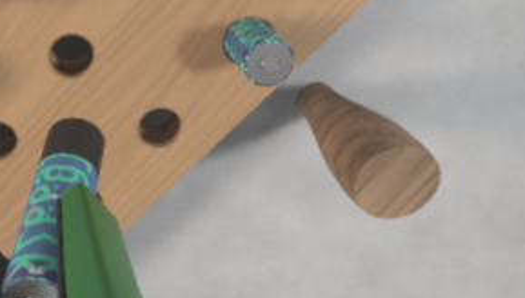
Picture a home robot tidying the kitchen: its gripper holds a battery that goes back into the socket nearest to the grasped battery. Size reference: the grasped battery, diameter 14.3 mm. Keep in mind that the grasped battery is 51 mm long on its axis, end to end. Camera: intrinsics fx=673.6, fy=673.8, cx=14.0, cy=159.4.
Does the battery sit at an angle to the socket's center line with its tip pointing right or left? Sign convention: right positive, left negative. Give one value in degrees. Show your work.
Tip at (76, 140)
30 mm back along its center line: (54, 227)
If it were straight, that would be at (81, 201)
The difference has a component of 28.8 px left
At about 4.81 px/mm, that's 28.8 / 4.81 = 6.0 mm
Its back end leans asin(6.0 / 30) = 12° that way, so its tip points right
Final answer: +12
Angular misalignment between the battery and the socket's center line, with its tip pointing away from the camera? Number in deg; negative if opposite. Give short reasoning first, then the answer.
Tip at (76, 140)
30 mm back along its center line: (54, 227)
If it were straight, that would be at (81, 201)
The difference has a component of 28.1 px away from the camera
At about 4.14 px/mm, that's 28.1 / 4.14 = 6.8 mm
Its back end leans asin(6.8 / 30) = 13° that way, so its tip points toward the camera
Final answer: -13
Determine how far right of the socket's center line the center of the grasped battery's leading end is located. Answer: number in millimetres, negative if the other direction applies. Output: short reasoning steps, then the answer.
Tip at (76, 140), socket at (71, 57)
Gap along the axis ≈ 63.8 mm
Pushed straight in, it lands at (69, 59)
Its miss has a component of 2.3 px left
Scale that way ≈ 3.05 px/mm
Offset = 2.3 / 3.05 = 0.8 mm
Final answer: -0.8
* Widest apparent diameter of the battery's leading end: 58 px
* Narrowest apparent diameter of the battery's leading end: 45 px
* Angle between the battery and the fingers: 18°
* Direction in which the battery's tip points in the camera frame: [0.22, -0.64, 0.74]
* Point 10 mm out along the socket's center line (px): (72, 67)
